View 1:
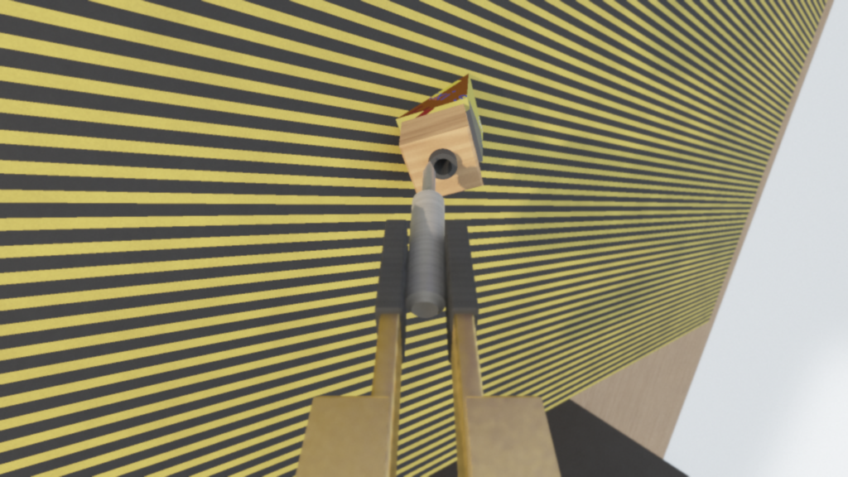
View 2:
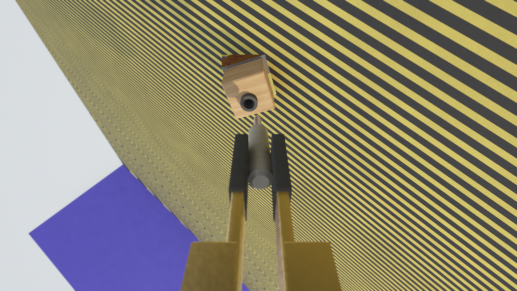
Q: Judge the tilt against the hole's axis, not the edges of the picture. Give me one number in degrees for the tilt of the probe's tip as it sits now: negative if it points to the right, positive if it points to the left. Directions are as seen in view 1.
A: -2°
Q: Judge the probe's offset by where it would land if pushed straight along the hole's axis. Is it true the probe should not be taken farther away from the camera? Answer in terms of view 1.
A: No
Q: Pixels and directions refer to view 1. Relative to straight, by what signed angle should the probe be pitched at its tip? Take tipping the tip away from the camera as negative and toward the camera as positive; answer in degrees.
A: -6°
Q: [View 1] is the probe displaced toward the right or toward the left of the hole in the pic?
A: toward the left
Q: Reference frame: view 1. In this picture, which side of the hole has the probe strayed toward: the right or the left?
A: It has strayed toward the left.
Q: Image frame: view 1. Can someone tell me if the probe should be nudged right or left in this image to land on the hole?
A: It should be nudged right.
